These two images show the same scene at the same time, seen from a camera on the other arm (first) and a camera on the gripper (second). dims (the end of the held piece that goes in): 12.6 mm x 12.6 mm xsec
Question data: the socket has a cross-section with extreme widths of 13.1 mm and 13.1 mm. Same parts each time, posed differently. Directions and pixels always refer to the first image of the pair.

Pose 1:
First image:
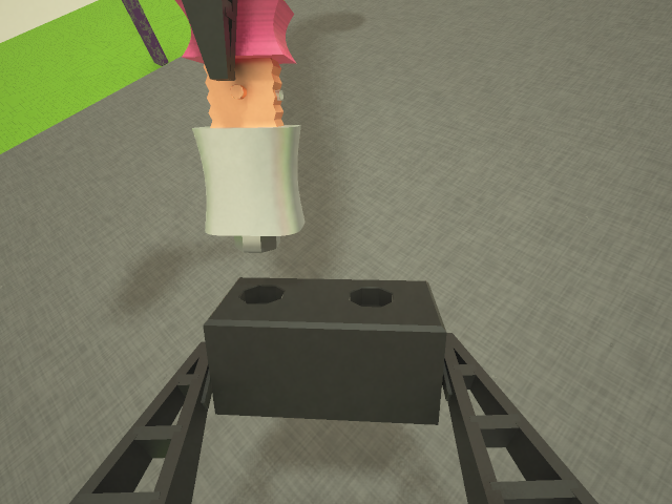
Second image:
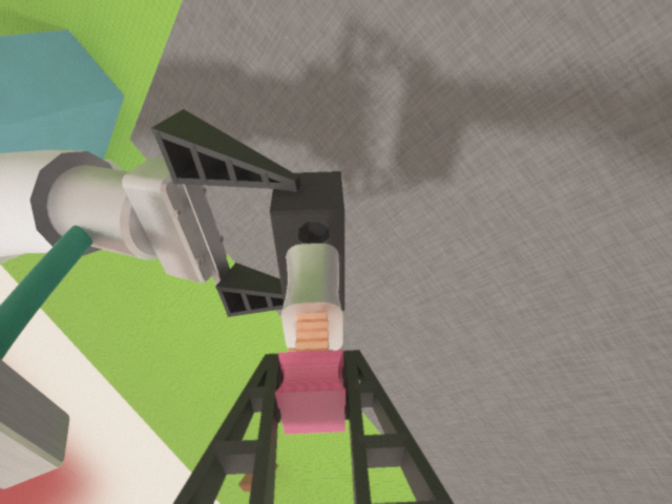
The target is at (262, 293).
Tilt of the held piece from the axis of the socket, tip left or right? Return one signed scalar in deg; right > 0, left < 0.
0
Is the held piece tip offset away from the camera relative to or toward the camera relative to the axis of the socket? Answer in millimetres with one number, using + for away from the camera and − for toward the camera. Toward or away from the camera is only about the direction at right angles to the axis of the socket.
0
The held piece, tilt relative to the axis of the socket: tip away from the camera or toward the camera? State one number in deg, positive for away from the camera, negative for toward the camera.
0
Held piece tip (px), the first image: (258, 246)
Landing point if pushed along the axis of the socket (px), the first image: (262, 293)
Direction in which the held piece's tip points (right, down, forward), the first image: [0.01, 0.95, 0.32]

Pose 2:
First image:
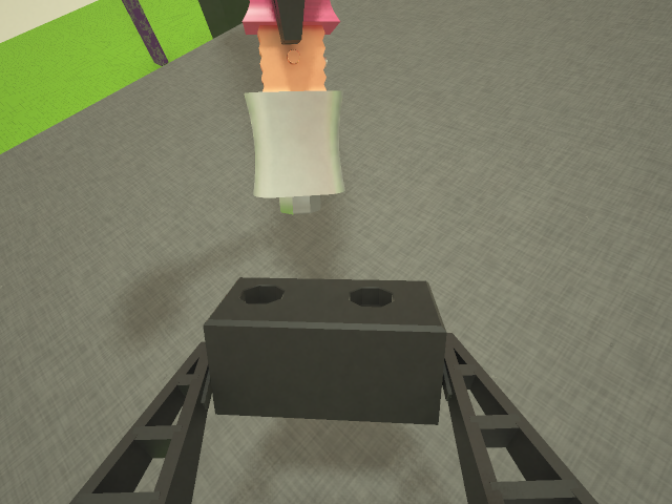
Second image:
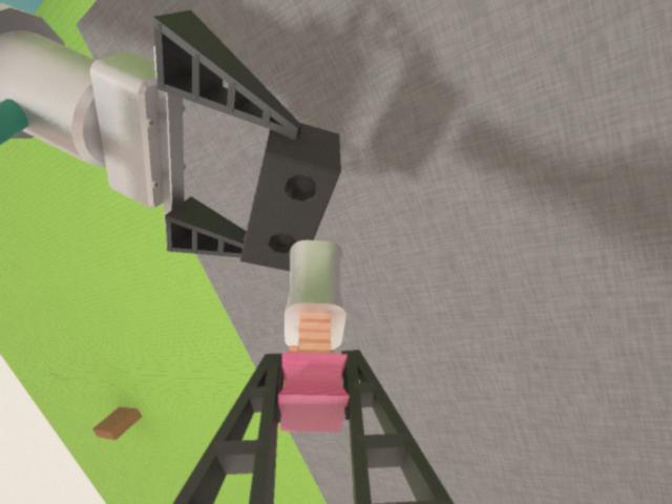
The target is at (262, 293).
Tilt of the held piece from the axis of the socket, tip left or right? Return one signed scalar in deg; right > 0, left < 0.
1
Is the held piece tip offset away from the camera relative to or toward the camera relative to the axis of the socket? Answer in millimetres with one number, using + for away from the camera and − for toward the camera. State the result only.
7
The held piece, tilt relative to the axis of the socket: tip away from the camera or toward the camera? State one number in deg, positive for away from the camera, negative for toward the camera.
0
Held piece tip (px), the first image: (300, 209)
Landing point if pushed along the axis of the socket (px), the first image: (303, 281)
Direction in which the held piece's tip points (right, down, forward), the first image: [0.03, 0.95, 0.32]

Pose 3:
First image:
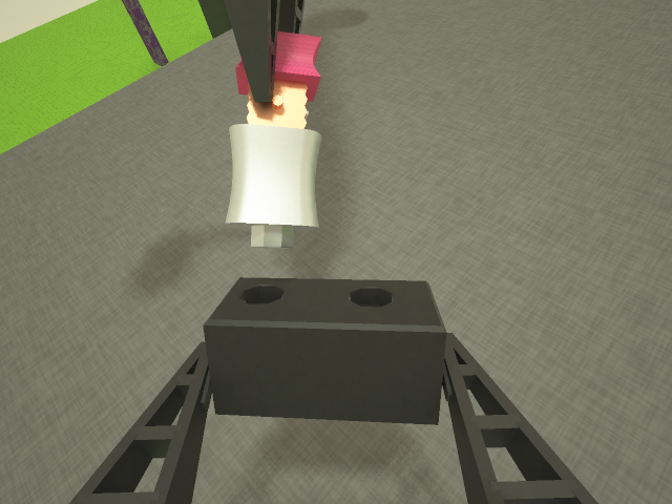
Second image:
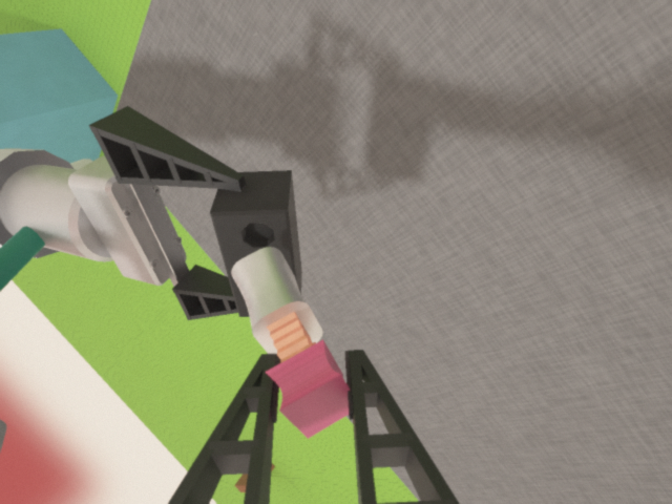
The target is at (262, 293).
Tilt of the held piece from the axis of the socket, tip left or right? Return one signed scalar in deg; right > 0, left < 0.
-6
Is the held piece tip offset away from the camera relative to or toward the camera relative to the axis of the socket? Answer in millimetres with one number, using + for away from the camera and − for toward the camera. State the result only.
1
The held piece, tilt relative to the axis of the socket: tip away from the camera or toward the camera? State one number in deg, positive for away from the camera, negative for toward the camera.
-21
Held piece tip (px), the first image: (271, 248)
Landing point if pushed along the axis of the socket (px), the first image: (274, 291)
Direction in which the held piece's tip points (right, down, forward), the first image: [-0.03, 1.00, -0.06]

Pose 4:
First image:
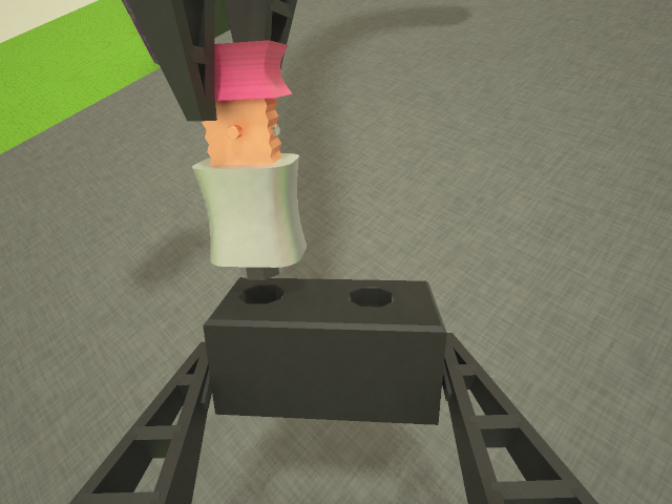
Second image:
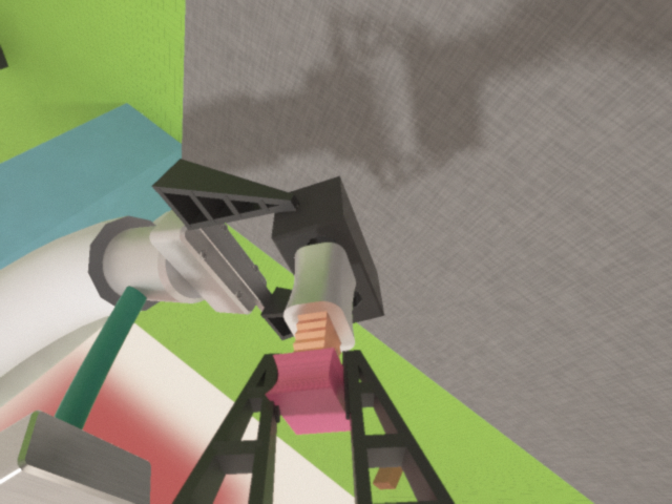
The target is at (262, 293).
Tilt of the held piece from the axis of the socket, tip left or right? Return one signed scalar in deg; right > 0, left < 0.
3
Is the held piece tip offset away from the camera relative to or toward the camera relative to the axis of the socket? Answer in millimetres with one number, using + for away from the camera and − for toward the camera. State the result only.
2
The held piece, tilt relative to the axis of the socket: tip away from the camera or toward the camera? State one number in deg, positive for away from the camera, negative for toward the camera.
4
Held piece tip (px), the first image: (262, 270)
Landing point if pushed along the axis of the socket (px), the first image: (263, 291)
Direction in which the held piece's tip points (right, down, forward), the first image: [0.05, 0.92, 0.40]

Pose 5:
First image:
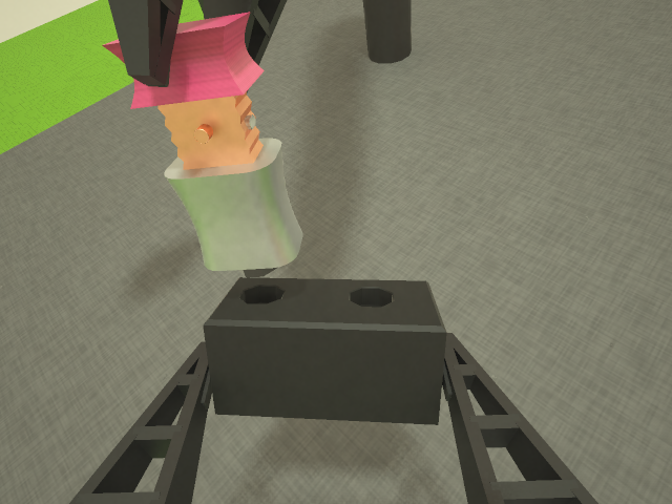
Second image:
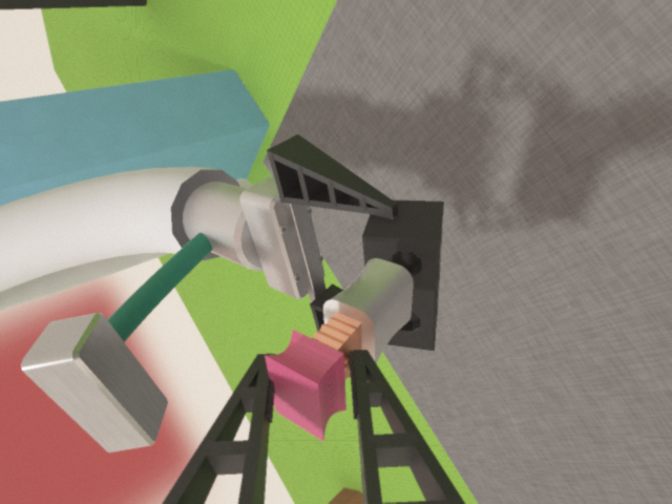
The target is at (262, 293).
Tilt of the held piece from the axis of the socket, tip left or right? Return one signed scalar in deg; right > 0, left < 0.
11
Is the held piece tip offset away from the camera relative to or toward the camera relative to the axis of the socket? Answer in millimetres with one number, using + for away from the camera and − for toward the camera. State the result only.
-3
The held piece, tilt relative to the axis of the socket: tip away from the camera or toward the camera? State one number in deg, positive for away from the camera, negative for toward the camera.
16
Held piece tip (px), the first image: (259, 263)
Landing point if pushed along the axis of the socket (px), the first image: (262, 297)
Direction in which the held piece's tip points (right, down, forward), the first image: [0.14, 0.79, 0.59]

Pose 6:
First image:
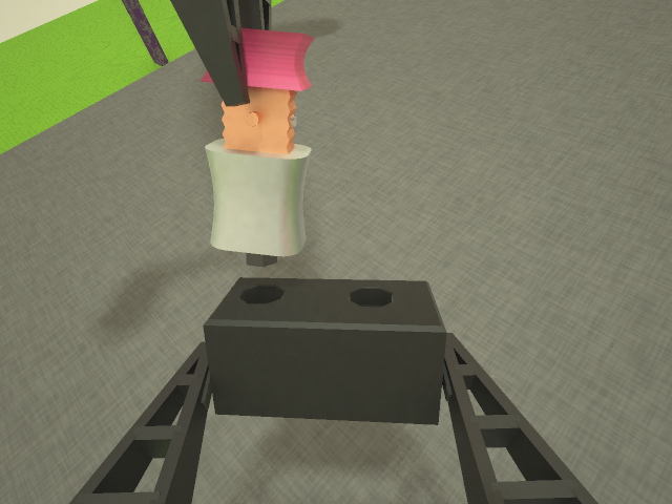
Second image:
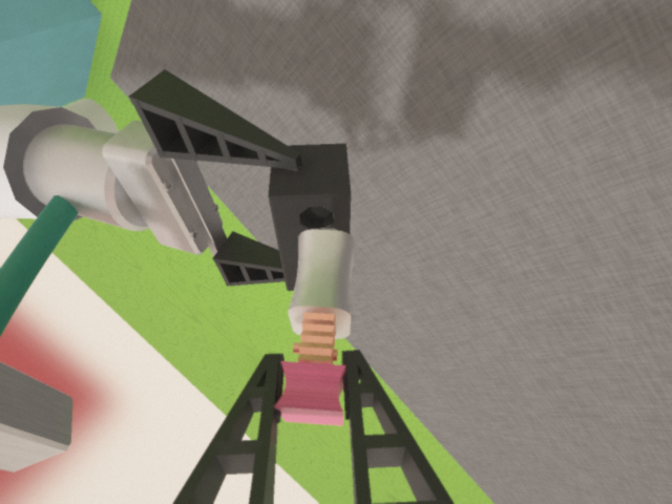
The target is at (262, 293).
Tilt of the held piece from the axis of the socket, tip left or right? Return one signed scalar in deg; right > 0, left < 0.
-4
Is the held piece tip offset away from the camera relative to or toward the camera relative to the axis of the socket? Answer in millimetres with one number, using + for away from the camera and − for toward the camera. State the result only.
4
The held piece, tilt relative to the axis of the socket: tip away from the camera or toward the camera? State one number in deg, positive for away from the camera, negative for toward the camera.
8
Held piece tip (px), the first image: (259, 257)
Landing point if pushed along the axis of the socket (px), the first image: (262, 287)
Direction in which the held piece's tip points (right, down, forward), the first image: [-0.08, 0.90, 0.43]
